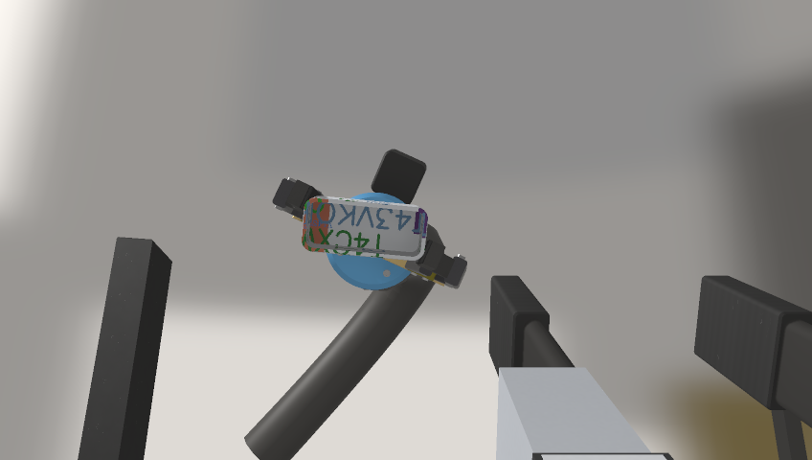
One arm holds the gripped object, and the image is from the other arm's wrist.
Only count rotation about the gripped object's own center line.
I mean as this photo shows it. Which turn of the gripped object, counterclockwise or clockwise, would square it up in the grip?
clockwise
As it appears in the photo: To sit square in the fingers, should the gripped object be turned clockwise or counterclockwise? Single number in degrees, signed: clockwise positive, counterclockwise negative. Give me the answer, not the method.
+19
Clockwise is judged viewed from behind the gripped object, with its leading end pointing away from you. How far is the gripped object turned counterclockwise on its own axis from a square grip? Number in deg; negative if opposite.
-19
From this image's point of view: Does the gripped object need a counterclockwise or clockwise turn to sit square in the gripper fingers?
clockwise
